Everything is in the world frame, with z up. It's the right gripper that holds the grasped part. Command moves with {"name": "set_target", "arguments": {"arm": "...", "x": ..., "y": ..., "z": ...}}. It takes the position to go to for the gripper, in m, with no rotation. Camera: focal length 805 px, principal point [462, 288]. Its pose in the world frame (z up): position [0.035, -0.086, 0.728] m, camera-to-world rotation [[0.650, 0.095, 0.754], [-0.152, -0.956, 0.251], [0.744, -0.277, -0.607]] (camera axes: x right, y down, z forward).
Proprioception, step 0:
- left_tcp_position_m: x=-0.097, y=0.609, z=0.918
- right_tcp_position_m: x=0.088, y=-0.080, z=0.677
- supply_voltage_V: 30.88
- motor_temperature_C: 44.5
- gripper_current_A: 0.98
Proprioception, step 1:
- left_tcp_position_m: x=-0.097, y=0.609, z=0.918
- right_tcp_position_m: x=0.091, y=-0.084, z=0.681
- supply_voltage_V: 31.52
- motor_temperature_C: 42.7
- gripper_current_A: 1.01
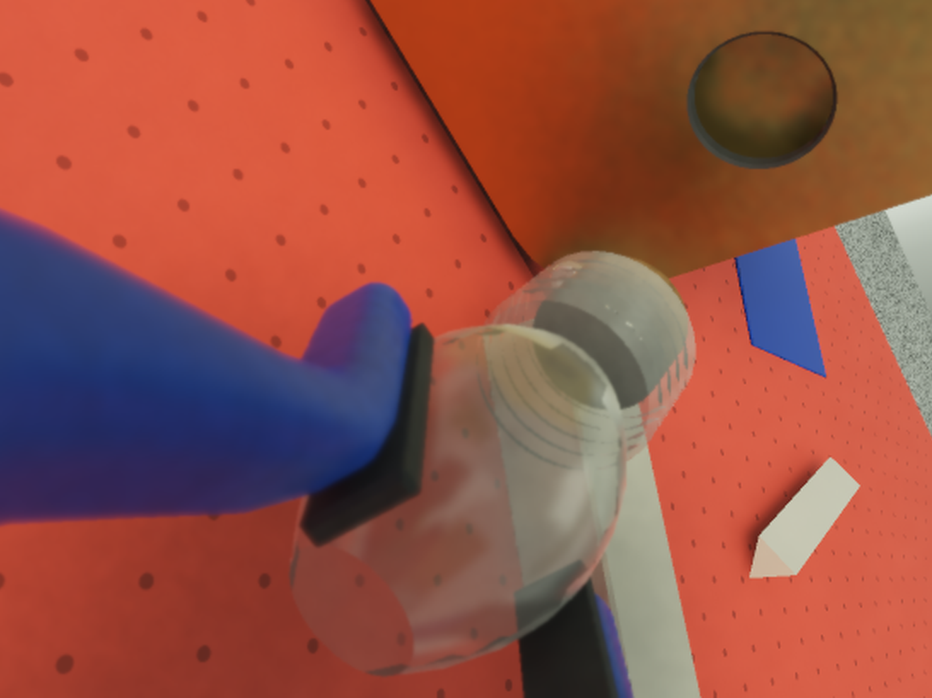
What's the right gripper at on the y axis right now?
-0.084
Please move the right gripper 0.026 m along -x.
{"name": "set_target", "arguments": {"arm": "right", "x": 0.065, "y": -0.084, "z": 0.681}}
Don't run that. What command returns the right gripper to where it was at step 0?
{"name": "set_target", "arguments": {"arm": "right", "x": 0.088, "y": -0.080, "z": 0.677}}
